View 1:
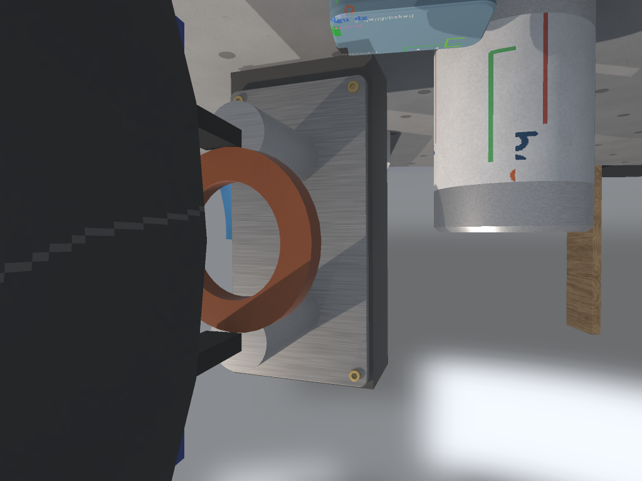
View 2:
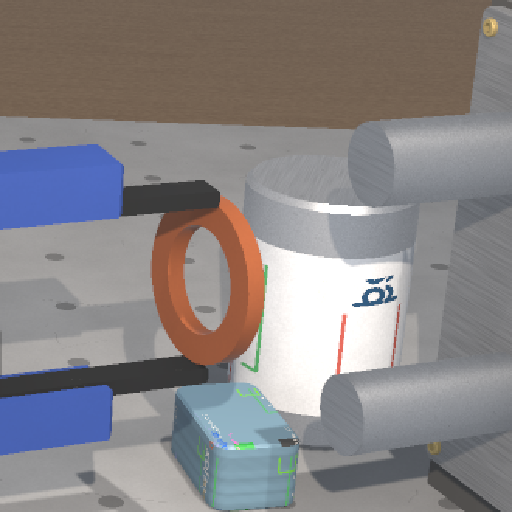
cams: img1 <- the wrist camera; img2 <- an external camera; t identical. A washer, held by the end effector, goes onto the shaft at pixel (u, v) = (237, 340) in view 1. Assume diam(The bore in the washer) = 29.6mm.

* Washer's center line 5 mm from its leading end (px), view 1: (229, 240)
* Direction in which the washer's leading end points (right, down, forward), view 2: [0.83, -0.09, 0.55]
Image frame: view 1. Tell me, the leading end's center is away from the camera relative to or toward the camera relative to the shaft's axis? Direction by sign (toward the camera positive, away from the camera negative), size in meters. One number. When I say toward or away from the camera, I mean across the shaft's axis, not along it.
0.030
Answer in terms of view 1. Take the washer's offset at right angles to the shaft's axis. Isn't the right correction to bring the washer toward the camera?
No
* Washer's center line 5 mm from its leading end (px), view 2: (199, 279)
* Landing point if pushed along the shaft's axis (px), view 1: (290, 237)
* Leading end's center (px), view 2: (214, 278)
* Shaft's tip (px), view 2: (370, 164)
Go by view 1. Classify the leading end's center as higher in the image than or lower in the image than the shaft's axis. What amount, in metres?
Higher, 0.028 m
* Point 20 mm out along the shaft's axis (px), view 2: (304, 170)
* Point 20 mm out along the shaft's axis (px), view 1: (203, 357)
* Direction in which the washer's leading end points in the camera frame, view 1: [0.42, -0.07, 0.90]
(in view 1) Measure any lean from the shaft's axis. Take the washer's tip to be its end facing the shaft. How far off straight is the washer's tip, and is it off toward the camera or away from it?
6°, toward the camera
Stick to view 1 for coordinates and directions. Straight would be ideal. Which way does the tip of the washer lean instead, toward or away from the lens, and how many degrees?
Toward the lens, 6°
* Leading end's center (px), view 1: (241, 239)
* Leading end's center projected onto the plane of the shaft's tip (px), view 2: (316, 266)
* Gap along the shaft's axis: 0.032 m
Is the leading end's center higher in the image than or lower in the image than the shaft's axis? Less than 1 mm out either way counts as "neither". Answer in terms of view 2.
Lower
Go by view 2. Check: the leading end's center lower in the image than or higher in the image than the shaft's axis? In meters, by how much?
Lower, 0.026 m
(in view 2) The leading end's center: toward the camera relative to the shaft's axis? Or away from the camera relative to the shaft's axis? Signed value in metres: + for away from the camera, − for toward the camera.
0.032
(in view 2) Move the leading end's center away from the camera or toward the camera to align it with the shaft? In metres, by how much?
Toward, 0.032 m
